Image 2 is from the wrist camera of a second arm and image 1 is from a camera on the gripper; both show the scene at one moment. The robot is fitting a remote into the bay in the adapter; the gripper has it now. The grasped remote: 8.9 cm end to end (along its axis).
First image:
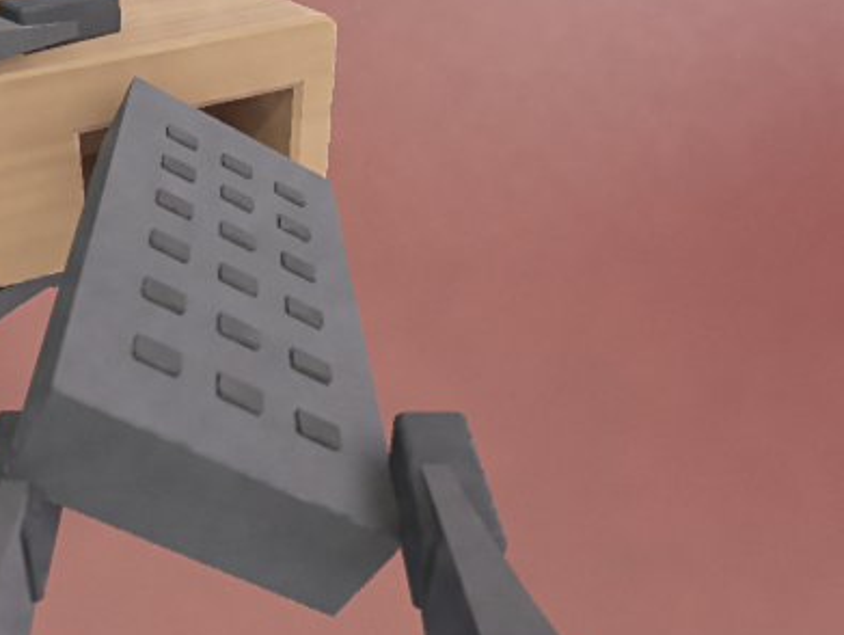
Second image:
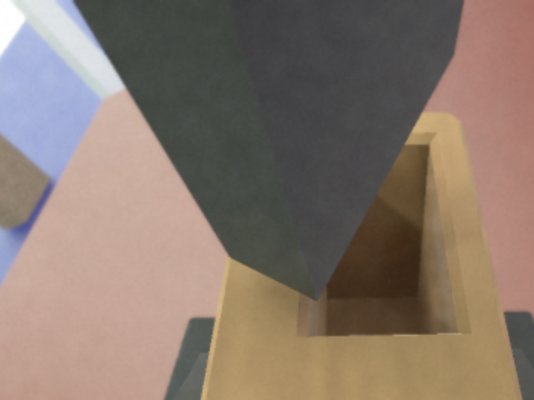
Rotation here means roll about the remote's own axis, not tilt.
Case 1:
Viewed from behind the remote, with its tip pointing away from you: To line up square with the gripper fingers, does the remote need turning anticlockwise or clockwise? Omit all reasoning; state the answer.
anticlockwise

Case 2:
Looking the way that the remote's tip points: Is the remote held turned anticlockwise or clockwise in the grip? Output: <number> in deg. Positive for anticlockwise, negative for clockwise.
-29

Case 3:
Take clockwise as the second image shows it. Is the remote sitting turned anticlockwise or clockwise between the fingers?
clockwise

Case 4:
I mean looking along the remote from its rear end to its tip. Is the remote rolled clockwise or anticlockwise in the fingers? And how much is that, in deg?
clockwise, 29°
